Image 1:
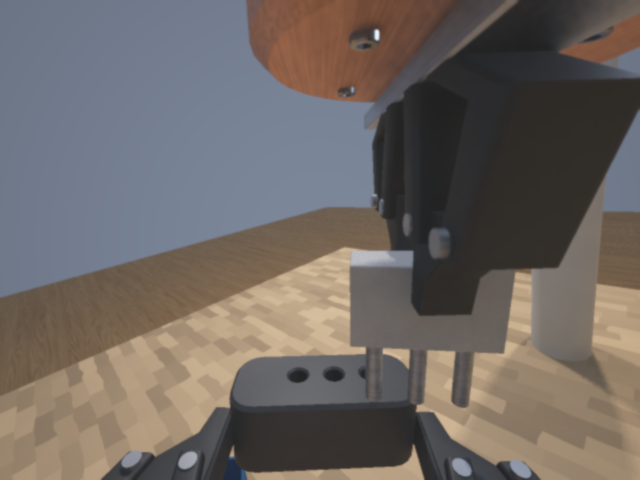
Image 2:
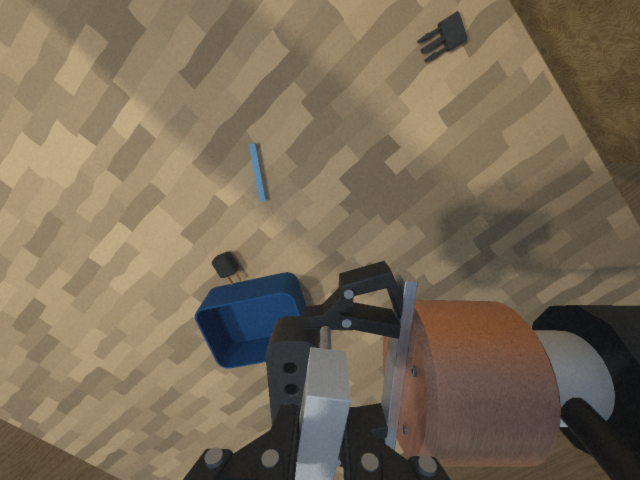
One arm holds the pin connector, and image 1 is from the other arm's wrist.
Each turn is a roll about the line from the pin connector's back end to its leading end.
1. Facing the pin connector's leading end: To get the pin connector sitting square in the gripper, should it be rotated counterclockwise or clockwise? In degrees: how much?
clockwise, 7°
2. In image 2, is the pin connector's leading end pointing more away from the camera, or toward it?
away
